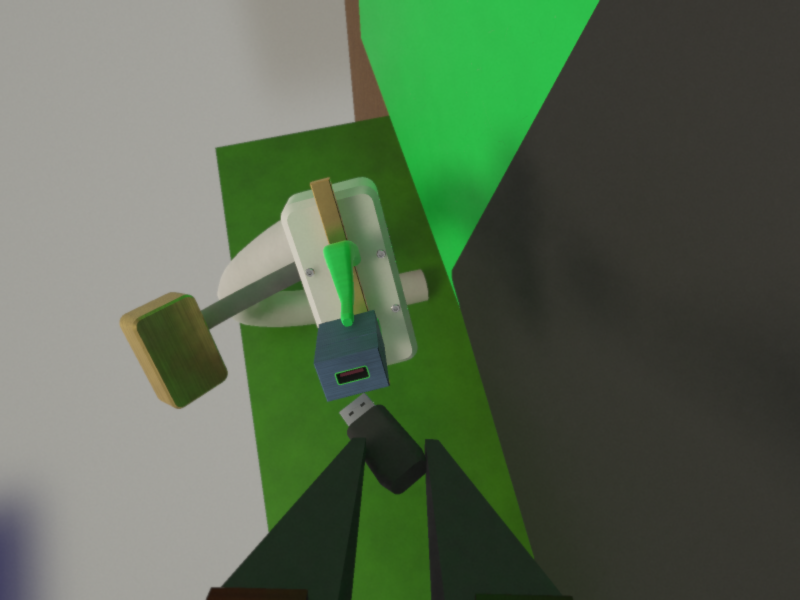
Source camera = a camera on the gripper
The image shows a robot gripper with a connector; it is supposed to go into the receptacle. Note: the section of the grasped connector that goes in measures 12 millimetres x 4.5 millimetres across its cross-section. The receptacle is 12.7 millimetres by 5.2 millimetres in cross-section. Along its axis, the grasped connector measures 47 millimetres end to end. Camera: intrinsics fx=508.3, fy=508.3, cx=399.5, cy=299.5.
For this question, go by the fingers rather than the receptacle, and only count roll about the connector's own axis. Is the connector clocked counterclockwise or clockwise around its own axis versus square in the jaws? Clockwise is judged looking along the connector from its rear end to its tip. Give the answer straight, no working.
Counterclockwise
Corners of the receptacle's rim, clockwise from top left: [335, 373], [365, 366], [369, 376], [338, 384]
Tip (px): [354, 405]
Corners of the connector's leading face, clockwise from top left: [338, 412], [364, 392], [369, 399], [344, 419]
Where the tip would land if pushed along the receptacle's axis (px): [354, 384]
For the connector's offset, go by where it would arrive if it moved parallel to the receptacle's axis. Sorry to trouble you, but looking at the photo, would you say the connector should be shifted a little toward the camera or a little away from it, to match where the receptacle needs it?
toward
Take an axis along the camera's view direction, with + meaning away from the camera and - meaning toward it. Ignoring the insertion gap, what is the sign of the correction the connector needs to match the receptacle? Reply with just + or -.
-
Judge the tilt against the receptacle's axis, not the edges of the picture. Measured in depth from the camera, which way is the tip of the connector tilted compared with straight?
Away from the camera
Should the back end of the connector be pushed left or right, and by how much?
Left, 20°
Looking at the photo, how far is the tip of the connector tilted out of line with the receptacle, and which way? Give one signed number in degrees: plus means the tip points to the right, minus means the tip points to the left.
-20°
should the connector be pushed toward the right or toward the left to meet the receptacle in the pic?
toward the left
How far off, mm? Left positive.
-0.7 mm
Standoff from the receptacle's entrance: 0.0148 m
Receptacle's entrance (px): [352, 375]
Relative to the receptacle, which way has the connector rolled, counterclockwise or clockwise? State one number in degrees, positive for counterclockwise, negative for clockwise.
15
